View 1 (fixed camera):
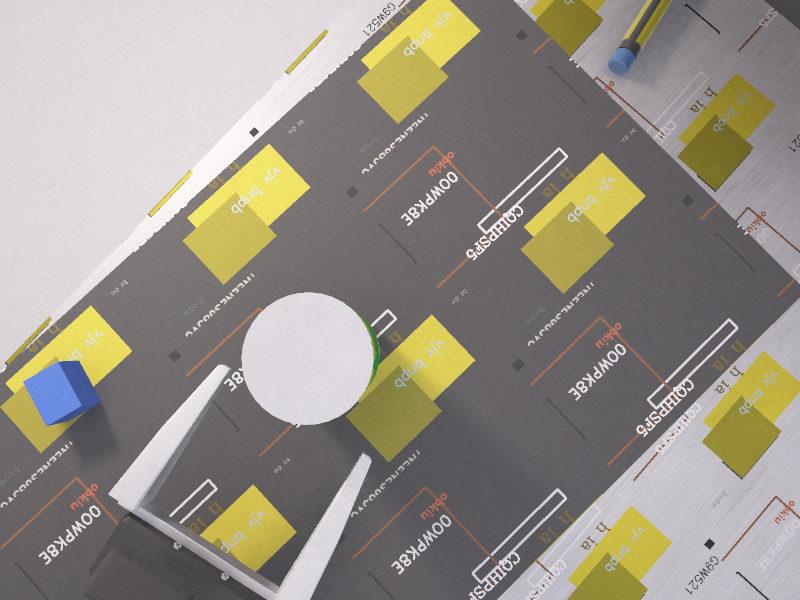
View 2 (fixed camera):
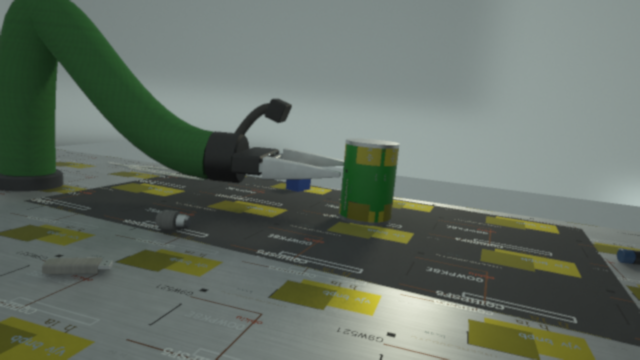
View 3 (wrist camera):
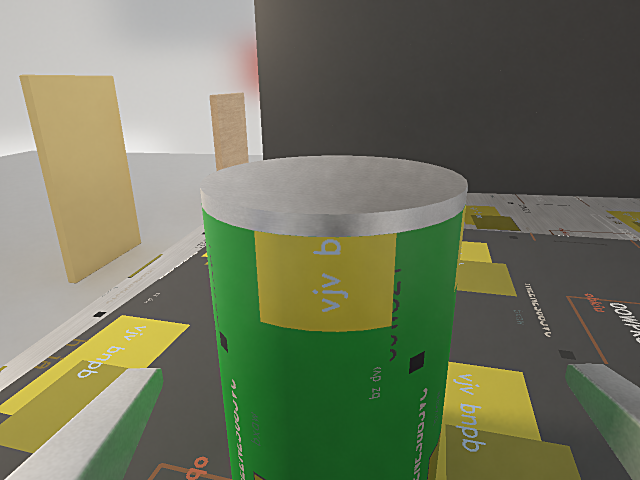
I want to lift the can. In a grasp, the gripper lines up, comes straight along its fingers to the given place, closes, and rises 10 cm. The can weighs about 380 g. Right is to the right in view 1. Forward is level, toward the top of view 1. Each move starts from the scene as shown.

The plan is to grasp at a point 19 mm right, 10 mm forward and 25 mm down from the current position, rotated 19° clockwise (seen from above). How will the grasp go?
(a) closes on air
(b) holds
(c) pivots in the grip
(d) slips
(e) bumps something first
e

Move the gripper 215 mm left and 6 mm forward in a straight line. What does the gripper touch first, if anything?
Nothing

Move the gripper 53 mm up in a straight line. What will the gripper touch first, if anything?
Nothing

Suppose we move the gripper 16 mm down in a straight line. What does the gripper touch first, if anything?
Nothing
